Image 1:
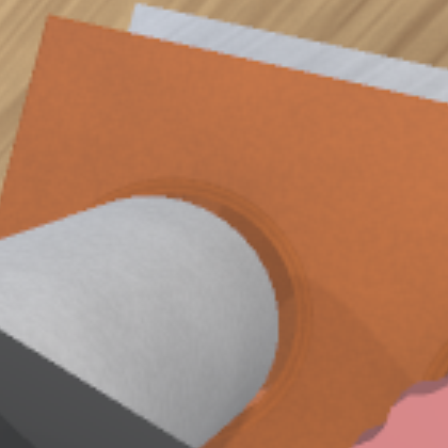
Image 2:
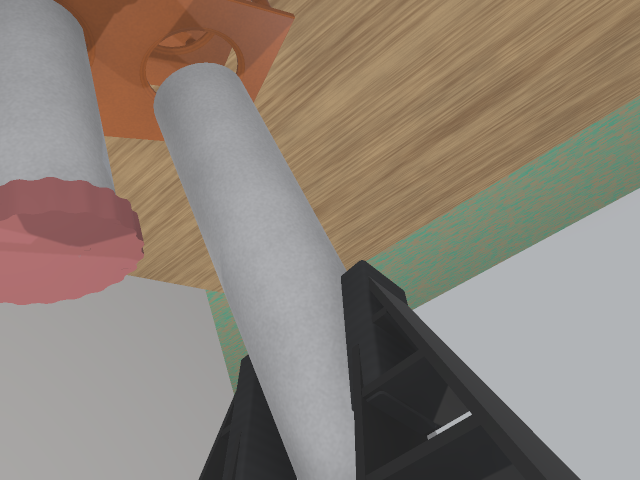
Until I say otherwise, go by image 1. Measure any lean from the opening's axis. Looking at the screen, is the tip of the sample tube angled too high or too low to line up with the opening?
Too high
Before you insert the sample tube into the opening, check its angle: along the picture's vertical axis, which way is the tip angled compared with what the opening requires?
Up
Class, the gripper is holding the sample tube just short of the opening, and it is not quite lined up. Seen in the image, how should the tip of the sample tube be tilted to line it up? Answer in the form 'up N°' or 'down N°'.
down 4.6°
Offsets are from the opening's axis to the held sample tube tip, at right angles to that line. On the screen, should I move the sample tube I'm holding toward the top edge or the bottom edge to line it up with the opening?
bottom
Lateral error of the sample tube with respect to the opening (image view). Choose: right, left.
Right
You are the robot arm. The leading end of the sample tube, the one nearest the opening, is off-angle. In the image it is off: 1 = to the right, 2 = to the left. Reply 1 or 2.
1
